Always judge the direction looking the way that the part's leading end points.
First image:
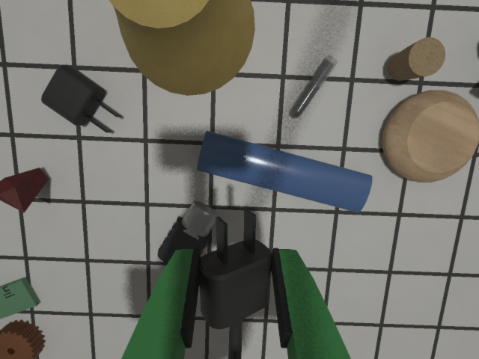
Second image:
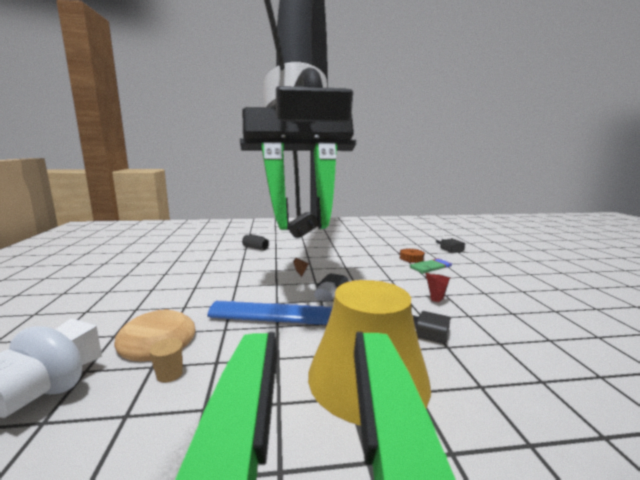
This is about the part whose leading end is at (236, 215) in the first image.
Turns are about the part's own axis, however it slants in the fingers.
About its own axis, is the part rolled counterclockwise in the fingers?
No
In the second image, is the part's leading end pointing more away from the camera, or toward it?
Toward
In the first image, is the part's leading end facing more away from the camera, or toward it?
Toward
